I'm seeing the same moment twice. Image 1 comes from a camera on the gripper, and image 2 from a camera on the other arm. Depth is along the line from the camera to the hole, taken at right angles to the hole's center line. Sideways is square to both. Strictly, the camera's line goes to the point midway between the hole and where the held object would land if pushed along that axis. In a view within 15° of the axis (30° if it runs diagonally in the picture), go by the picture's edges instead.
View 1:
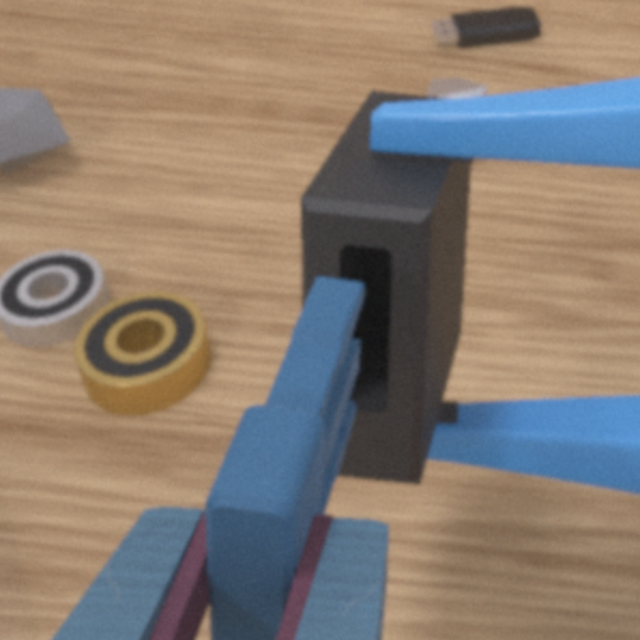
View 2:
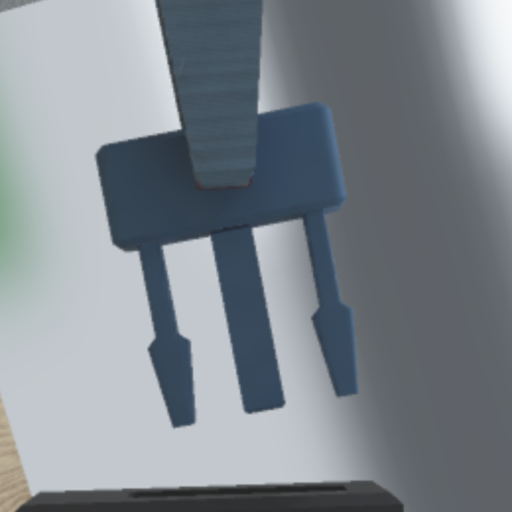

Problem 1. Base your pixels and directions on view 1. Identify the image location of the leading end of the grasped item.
(336, 348)
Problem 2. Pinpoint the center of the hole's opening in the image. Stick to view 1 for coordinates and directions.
(364, 331)
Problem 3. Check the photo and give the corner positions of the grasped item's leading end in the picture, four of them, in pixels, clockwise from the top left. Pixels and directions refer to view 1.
(316, 275), (364, 283), (355, 415), (311, 408)
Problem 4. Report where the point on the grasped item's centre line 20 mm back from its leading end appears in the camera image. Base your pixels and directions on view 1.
(299, 455)
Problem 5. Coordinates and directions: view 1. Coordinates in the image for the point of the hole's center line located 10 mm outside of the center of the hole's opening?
(348, 369)
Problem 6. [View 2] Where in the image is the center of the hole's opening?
(237, 491)
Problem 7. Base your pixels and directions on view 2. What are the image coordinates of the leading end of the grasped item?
(265, 409)
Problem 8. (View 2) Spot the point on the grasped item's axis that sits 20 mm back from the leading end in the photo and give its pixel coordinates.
(239, 272)
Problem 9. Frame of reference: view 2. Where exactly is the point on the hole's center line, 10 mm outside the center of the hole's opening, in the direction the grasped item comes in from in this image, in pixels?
(235, 421)
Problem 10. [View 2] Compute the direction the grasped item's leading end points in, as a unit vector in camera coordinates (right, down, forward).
[0.19, 0.98, 0.04]
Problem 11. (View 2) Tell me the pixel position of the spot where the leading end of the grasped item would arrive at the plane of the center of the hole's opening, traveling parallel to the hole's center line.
(268, 489)
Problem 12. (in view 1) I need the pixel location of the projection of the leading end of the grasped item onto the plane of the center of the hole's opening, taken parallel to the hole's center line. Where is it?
(355, 306)
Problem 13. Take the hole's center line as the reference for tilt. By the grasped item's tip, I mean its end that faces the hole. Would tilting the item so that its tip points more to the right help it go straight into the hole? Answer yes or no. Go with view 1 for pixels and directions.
yes
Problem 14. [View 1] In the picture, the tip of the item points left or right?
left
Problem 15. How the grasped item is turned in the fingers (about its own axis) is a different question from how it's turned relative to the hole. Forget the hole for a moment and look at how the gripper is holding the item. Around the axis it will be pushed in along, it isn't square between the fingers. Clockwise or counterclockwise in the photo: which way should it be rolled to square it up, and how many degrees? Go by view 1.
counterclockwise, 4 degrees
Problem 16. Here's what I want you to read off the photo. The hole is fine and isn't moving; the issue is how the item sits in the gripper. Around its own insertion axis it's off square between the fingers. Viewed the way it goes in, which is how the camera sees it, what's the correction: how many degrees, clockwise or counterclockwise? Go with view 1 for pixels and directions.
4 degrees counterclockwise
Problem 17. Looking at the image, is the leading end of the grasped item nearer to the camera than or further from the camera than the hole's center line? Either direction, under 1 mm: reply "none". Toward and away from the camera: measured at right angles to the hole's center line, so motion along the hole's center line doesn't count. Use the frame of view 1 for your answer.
nearer
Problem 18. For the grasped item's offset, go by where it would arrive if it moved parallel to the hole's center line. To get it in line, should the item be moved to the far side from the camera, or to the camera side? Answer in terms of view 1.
To the far side from the camera, 3.8 mm.
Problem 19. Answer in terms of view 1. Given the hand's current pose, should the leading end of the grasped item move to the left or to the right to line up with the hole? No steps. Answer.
right
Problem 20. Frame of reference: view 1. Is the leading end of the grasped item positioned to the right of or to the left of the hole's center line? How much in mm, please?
2.8 mm left
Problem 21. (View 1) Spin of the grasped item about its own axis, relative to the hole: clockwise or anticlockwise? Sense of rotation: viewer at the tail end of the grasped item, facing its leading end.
clockwise
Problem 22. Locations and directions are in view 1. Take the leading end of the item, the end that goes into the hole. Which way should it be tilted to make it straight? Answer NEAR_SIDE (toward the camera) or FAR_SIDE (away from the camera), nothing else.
FAR_SIDE
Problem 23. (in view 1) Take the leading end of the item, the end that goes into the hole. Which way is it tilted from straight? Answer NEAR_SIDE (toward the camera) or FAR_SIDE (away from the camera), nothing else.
NEAR_SIDE
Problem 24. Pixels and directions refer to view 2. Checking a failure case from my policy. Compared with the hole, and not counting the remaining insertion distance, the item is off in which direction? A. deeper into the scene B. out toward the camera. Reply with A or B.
A
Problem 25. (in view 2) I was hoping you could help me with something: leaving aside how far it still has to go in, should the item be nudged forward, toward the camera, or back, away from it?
forward
